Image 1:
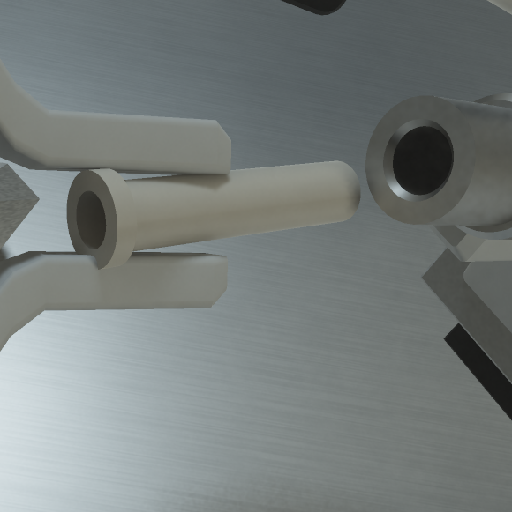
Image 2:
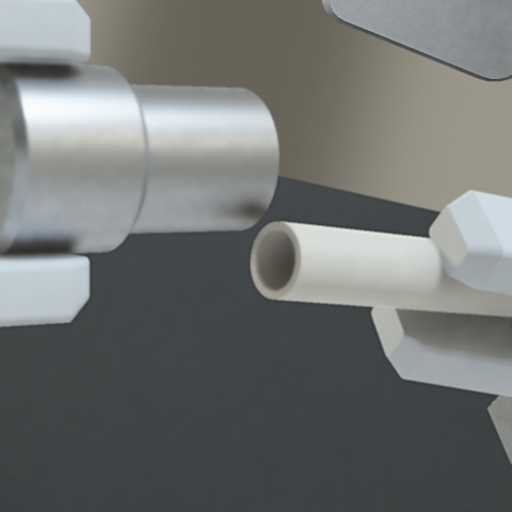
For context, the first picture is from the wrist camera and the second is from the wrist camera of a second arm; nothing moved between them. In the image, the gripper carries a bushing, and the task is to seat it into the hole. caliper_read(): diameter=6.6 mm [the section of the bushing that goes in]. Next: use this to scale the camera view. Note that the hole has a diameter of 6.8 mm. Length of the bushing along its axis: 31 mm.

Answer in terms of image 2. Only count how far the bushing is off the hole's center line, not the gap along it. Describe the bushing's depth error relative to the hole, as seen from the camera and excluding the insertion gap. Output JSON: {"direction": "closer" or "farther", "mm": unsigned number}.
{"direction": "closer", "mm": 4.7}

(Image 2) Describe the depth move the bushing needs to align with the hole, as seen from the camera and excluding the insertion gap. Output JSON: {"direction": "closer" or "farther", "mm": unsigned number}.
{"direction": "farther", "mm": 4.7}

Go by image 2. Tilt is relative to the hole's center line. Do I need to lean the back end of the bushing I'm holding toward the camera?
Yes.

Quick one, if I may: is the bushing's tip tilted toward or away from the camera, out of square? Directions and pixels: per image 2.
Toward

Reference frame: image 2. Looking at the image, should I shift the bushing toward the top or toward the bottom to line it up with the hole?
Shift it toward the top of the image.

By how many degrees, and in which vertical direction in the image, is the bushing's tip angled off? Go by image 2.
6° up

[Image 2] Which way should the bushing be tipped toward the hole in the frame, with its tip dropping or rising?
dropping
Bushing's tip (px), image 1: (337, 191)
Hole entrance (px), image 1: (417, 160)
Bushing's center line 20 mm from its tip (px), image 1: (189, 208)
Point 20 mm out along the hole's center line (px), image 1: (271, 147)
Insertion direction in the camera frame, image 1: [0.82, -0.02, 0.57]
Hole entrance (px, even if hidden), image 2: (235, 159)
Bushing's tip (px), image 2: (275, 260)
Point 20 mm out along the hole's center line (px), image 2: (413, 159)
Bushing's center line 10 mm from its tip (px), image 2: (365, 268)
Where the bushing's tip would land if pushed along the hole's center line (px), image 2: (269, 260)
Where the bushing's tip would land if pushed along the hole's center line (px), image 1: (340, 191)

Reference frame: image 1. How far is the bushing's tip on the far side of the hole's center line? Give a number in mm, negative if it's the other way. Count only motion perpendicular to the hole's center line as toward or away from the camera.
+9.3
